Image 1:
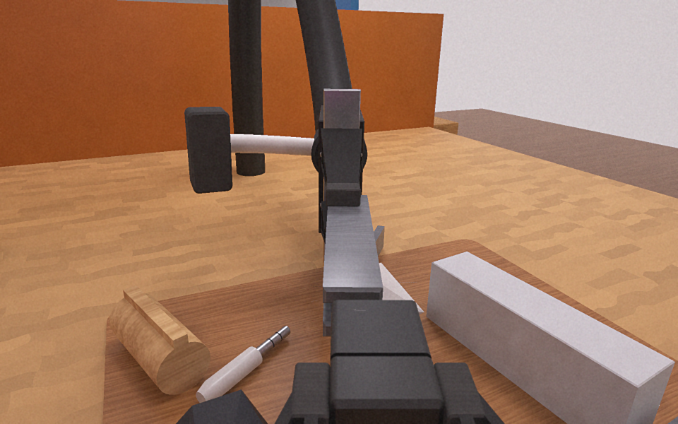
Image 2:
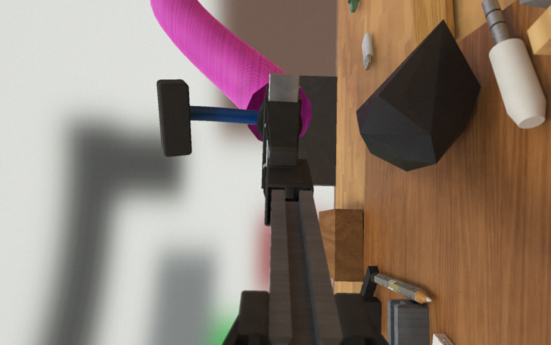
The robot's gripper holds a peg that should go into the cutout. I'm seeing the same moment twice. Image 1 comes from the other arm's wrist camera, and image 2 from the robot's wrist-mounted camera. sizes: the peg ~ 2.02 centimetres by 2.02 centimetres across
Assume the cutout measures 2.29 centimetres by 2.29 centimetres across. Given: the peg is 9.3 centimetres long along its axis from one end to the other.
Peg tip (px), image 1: (352, 314)
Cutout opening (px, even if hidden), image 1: (372, 334)
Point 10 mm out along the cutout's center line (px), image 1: (370, 315)
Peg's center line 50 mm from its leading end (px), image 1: (349, 248)
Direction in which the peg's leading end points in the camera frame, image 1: [0.00, 0.37, -0.93]
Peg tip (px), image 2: (290, 206)
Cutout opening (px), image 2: (288, 207)
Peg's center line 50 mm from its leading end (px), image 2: (295, 269)
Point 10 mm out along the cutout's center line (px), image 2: (289, 216)
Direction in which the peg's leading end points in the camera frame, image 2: [0.00, -0.39, 0.92]
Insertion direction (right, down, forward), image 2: [0.00, -0.39, 0.92]
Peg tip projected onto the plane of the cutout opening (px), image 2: (290, 196)
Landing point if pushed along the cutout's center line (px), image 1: (353, 335)
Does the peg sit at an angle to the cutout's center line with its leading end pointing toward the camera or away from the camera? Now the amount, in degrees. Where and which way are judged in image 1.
0°
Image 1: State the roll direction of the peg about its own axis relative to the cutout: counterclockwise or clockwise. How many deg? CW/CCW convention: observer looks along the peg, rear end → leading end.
Counterclockwise, 1°
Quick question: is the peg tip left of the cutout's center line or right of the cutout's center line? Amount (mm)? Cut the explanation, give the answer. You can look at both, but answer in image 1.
Left, 6.2 mm
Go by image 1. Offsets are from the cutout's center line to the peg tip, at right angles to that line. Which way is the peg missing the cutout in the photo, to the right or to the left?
It's missing it to the left.
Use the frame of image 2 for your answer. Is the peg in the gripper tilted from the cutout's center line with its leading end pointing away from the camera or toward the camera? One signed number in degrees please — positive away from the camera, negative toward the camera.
0
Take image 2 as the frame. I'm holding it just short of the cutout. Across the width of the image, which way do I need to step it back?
To the left.
